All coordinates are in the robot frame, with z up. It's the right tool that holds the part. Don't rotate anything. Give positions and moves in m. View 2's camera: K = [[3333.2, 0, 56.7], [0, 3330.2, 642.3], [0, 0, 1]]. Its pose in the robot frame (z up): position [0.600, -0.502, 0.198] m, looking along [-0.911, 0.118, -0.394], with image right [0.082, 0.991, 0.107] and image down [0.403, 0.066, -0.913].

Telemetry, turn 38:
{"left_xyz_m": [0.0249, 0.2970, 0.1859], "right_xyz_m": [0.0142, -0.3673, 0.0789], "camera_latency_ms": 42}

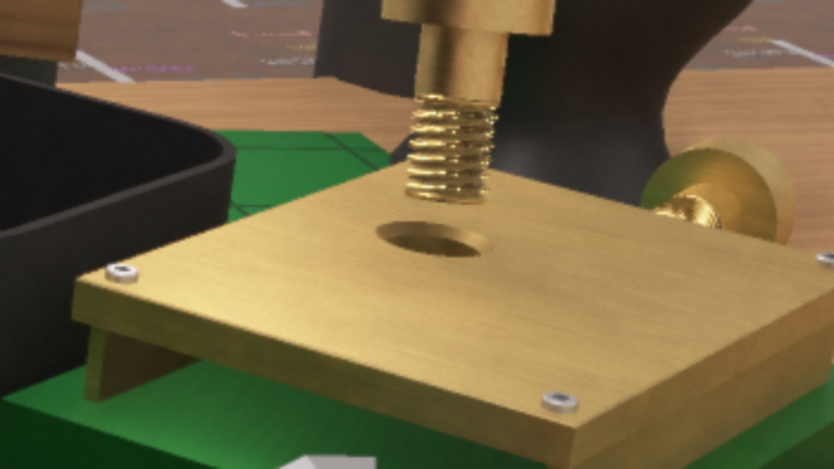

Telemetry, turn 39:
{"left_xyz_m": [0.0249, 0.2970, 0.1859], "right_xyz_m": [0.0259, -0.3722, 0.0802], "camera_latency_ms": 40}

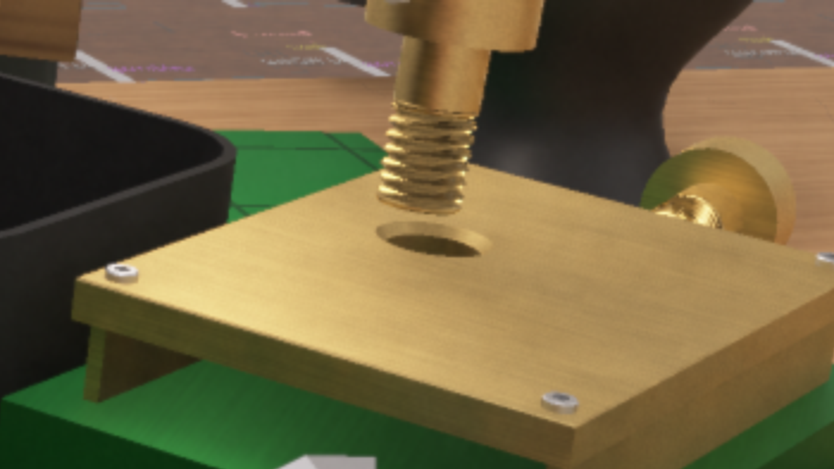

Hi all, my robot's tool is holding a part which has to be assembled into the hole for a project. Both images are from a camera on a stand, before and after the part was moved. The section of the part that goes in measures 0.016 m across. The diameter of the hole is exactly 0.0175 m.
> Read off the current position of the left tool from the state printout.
[0.0249, 0.2970, 0.1859]
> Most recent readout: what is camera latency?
40 ms
